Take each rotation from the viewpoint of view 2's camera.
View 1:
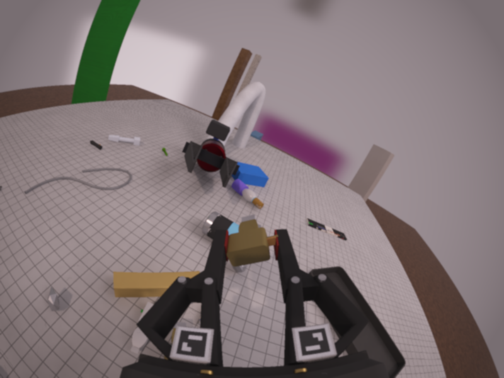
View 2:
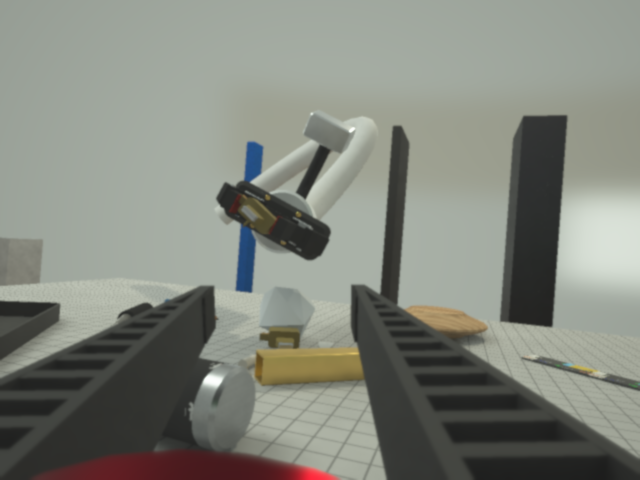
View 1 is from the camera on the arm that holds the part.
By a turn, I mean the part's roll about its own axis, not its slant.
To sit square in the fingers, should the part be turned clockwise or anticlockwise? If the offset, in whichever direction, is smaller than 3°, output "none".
Anticlockwise
